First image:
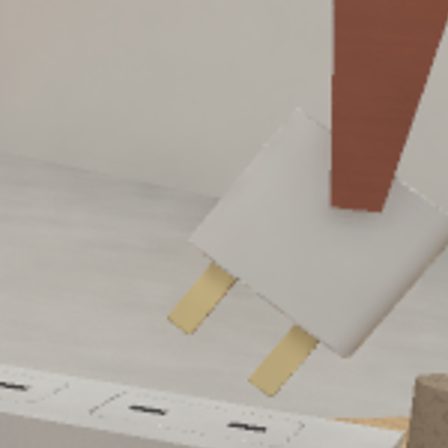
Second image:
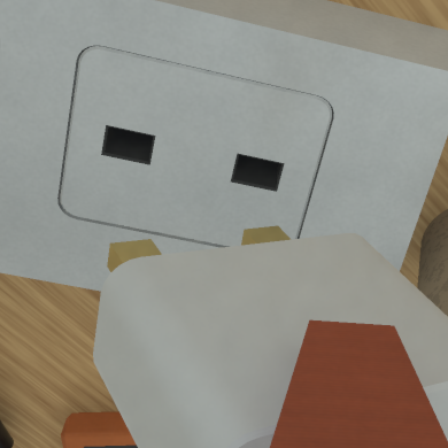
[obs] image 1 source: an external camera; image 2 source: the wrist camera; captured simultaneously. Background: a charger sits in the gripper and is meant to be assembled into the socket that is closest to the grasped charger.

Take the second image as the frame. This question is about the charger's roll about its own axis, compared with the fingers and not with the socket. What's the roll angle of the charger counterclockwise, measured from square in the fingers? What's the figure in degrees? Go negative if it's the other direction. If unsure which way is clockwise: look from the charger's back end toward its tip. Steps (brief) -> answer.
Across its tip, its midline runs from (107, 253) to (274, 234)
Square in the fingers, that would run from (106, 264) to (276, 224)
So it's rolled about 8° clockwise
Answer: -8

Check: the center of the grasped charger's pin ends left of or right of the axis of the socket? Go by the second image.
right

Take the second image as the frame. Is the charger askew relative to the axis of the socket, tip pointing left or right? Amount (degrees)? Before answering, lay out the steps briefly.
Tip at (196, 243)
30 mm back along its center line: (283, 354)
If it were straight, that would be at (163, 378)
The difference has a component of 110.7 px right
At about 7.63 px/mm, that's 110.7 / 7.63 = 14.5 mm
Its back end leans asin(14.5 / 30) = 29° that way, so its tip points left
Answer: left, 29°

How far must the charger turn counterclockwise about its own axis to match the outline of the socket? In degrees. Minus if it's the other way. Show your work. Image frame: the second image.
Across its tip, its midline runs from (107, 253) to (274, 234)
Matched to the socket, that would run from (107, 251) to (274, 236)
So it's rolled about 1° counterclockwise
Answer: -1

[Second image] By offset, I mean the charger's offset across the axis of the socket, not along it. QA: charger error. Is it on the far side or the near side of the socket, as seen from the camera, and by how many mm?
Far side, 5.8 mm

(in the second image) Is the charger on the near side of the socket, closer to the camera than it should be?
No
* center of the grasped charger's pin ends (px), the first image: (218, 357)
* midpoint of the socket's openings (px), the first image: (197, 418)
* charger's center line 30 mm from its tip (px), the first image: (310, 249)
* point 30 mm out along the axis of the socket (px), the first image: (217, 287)
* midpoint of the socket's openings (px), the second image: (193, 159)
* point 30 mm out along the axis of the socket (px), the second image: (163, 265)
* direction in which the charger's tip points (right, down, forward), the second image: [-0.55, -0.40, 0.73]
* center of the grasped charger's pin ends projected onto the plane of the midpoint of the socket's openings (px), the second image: (208, 191)
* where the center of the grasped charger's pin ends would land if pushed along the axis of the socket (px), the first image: (208, 425)

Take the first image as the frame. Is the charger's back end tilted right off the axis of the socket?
yes

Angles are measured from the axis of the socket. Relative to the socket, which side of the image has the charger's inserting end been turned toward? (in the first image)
Left

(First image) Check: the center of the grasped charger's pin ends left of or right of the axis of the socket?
right

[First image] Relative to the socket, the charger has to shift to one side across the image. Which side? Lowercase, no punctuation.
left
